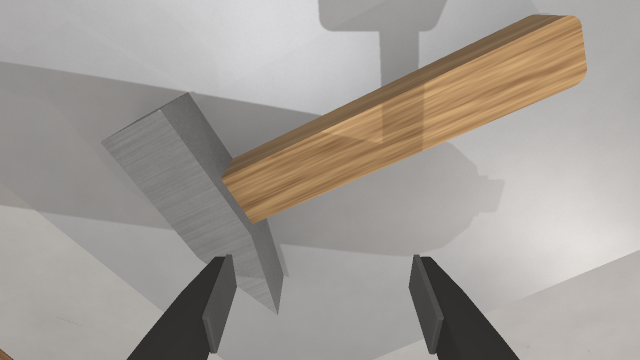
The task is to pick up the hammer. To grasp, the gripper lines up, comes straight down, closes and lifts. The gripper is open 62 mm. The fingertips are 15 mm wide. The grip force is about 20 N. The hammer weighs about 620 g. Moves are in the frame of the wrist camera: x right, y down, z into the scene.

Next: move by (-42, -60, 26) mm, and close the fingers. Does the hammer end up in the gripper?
No.

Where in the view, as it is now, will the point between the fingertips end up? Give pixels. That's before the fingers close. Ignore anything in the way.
(224, 114)

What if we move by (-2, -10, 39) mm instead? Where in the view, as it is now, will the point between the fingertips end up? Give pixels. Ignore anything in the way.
(318, 226)

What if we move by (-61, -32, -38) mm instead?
(68, 180)

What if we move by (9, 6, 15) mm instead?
(346, 275)

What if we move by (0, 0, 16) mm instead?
(322, 259)

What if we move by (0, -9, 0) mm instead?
(322, 244)

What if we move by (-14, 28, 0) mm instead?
(282, 350)
